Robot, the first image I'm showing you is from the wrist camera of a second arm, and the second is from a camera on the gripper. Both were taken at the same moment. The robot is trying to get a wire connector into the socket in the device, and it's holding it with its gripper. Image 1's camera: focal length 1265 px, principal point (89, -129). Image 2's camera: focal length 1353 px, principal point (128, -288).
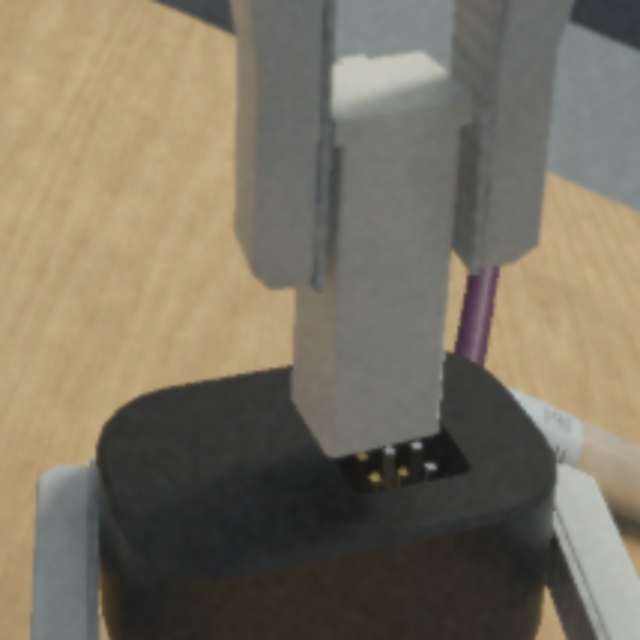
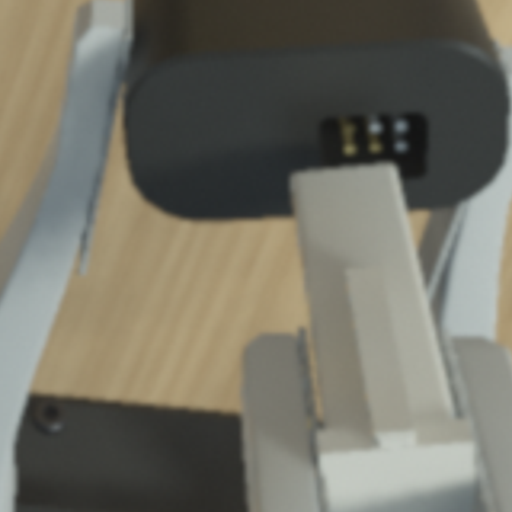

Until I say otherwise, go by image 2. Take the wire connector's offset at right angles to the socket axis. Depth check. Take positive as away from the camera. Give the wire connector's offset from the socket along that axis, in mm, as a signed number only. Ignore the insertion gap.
+0.7

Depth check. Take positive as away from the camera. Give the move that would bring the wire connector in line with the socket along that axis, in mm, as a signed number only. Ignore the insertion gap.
-0.7

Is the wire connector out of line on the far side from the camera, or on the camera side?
On the far side from the camera, 0.7 mm.

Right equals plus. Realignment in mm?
3.7 mm

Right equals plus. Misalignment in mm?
-3.7 mm

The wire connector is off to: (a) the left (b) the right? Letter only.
a

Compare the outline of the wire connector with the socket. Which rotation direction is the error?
Counterclockwise

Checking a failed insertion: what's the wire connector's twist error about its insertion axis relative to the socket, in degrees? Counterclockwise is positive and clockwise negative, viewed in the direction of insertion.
3°

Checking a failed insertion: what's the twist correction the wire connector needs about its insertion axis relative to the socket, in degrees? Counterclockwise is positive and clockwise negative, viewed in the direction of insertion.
-3°

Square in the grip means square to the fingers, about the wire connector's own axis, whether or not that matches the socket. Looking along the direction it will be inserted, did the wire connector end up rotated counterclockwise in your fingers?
Yes
